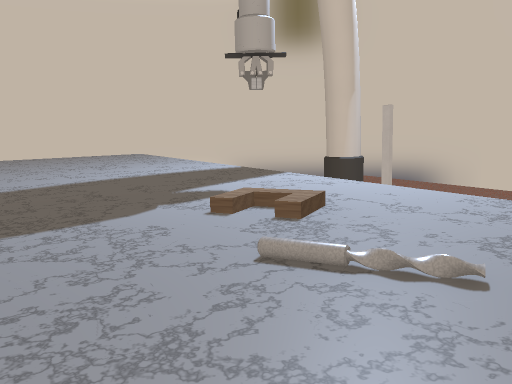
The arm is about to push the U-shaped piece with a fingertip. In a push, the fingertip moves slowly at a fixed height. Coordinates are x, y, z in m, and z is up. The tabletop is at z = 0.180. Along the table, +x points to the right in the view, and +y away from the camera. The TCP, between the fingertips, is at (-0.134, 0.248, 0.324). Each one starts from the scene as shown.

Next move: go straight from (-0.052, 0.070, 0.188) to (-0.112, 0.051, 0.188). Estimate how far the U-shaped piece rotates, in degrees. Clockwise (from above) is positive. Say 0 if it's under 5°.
24

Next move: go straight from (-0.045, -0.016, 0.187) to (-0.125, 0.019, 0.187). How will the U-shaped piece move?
It slides, and turns clockwise by about 30° (seen from above).

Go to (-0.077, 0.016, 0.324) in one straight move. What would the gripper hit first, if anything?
Nothing

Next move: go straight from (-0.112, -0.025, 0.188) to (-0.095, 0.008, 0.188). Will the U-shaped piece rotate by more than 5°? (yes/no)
yes

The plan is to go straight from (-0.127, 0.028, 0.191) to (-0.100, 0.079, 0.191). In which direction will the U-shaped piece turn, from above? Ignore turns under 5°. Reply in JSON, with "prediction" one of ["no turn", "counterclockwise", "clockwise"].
{"prediction": "counterclockwise"}
